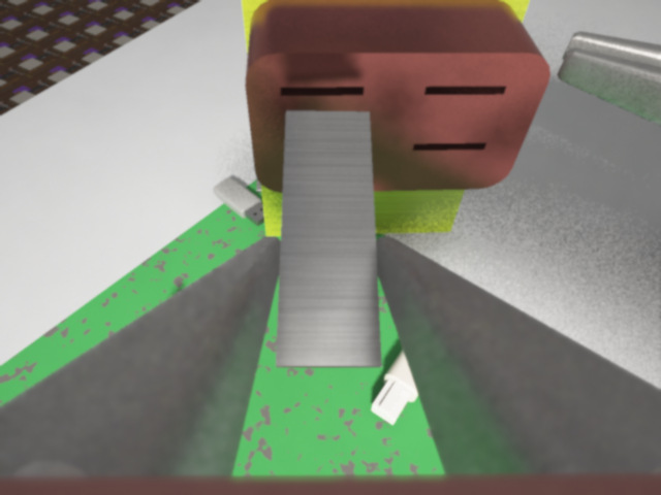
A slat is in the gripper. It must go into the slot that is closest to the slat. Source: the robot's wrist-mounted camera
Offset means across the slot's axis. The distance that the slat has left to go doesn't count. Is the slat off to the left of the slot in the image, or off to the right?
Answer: It's off to the right.
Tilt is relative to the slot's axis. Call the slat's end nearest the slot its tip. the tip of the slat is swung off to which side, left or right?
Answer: right
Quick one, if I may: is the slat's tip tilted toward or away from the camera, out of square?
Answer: Toward
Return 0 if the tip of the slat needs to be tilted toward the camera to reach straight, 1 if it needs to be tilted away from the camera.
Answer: 1
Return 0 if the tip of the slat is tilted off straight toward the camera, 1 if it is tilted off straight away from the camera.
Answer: 0
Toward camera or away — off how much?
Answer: 2 mm away from the camera.
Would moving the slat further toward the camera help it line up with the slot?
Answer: Yes
